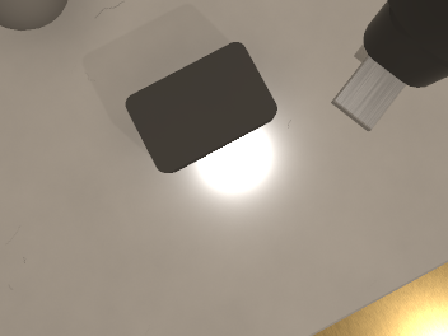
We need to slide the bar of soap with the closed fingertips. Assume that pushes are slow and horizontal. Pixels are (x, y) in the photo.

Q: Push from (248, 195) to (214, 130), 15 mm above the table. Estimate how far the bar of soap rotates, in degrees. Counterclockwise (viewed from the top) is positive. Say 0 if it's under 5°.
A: 0
